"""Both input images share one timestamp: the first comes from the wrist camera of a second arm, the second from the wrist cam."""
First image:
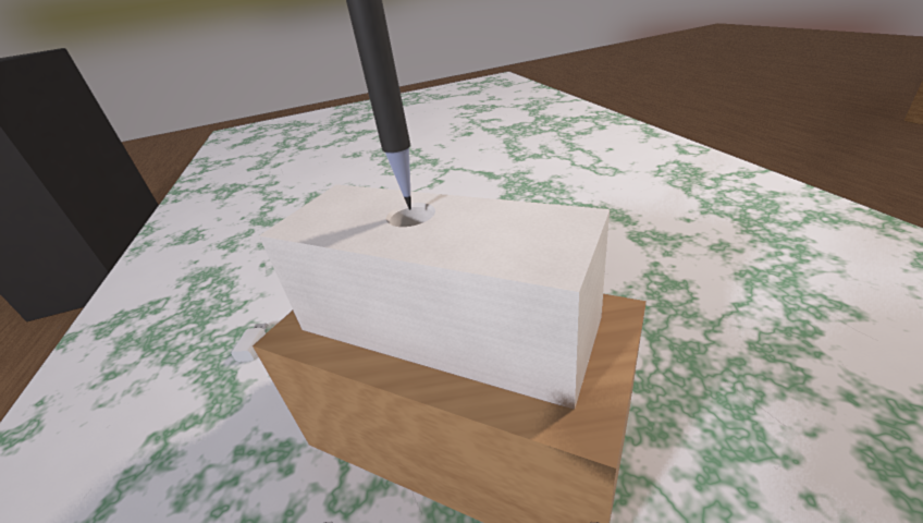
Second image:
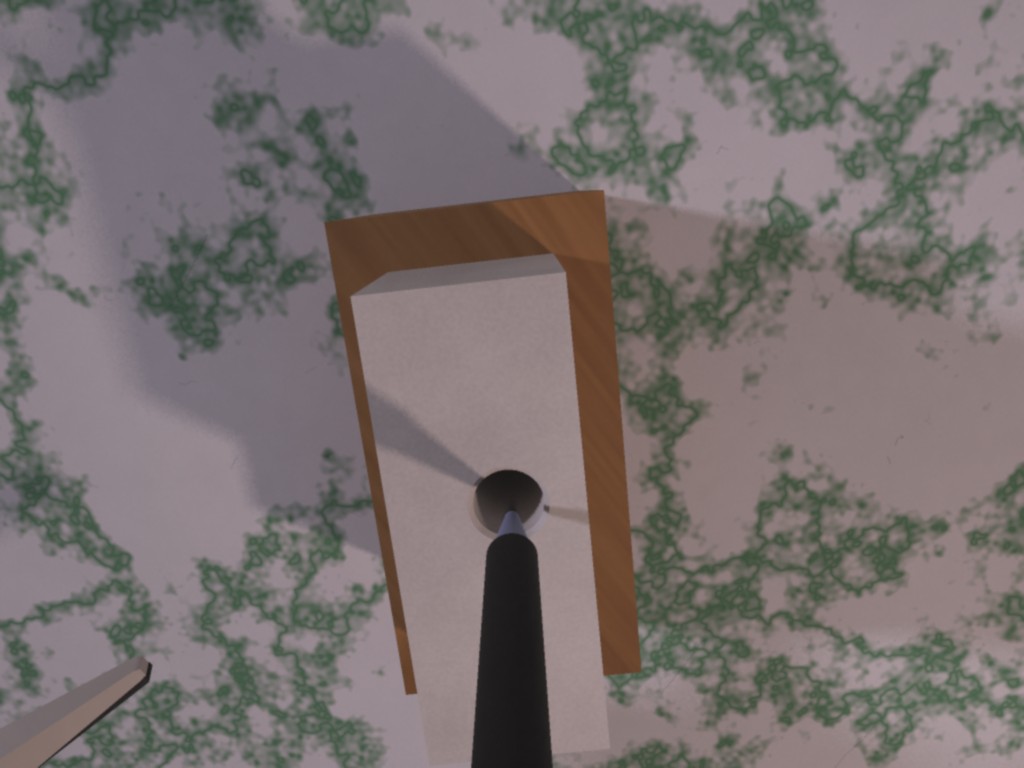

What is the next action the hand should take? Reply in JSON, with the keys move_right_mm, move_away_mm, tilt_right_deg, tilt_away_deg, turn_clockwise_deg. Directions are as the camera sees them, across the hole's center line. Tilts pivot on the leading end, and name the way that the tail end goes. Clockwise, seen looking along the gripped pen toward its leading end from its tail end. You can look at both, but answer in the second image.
{"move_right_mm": -0.6, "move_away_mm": 0.4, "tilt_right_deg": 0, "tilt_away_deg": 0, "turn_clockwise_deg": 0}
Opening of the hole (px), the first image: (410, 214)
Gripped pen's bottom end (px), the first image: (410, 209)
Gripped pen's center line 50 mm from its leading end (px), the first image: (371, 32)
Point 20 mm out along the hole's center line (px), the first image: (397, 153)
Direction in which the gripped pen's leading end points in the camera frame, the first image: [0.13, 0.82, 0.56]
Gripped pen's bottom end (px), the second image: (511, 506)
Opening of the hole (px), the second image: (508, 505)
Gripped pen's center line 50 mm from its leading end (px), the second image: (511, 670)
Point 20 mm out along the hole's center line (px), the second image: (508, 554)
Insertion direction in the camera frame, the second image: [0.00, -0.25, 0.97]
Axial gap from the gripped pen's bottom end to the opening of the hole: 1.4 mm
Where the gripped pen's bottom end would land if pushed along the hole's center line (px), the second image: (511, 503)
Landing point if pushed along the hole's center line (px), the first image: (411, 213)
